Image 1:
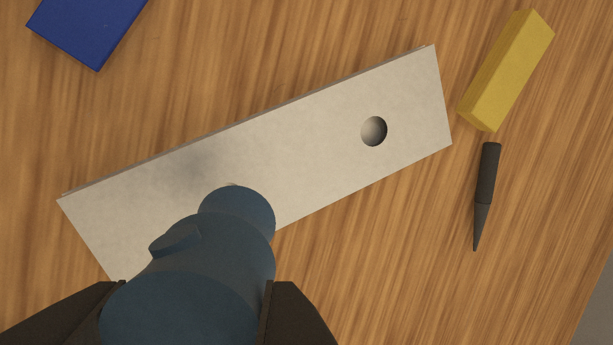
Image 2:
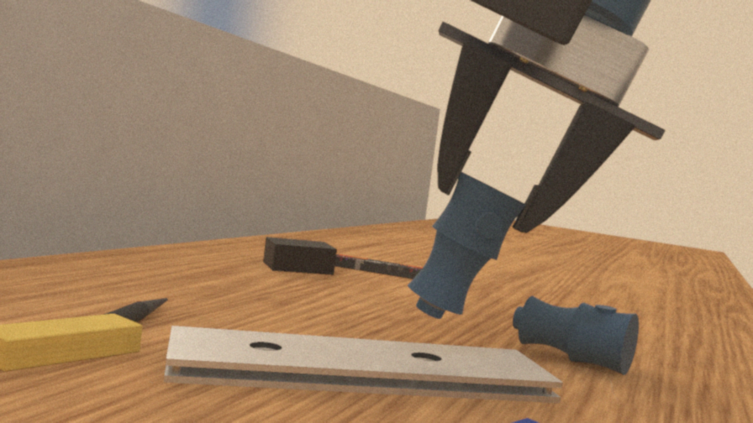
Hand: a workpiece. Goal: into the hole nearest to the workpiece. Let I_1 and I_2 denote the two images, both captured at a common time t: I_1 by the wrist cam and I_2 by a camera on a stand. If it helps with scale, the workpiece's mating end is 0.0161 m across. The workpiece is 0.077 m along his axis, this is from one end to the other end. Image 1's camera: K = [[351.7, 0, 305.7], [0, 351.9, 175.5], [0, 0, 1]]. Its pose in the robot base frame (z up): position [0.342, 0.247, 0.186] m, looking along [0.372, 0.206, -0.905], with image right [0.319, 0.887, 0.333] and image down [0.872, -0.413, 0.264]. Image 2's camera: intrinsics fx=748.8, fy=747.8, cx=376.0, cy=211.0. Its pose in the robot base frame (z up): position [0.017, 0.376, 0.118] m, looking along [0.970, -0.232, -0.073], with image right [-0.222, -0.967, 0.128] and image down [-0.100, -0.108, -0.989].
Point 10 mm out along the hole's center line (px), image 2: [428, 339]
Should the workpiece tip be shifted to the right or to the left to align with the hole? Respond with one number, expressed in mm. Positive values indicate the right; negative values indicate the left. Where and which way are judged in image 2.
2
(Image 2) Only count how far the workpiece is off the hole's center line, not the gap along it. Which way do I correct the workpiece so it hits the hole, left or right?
right
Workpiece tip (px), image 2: [428, 312]
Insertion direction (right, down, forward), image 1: [-0.33, -0.26, 0.91]
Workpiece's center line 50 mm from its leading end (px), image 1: [211, 278]
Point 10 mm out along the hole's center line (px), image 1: [230, 205]
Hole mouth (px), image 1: [227, 198]
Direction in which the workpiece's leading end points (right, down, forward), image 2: [-0.45, 0.89, 0.09]
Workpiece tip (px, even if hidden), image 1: [239, 215]
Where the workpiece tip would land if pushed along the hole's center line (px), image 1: [231, 197]
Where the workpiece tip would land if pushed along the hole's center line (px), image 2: [422, 356]
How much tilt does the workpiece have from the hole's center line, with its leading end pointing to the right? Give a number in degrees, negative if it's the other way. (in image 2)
-19.5
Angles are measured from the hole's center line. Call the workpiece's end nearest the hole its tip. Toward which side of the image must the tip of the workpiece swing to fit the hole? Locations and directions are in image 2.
Right
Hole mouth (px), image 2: [426, 356]
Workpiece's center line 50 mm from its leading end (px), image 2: [470, 232]
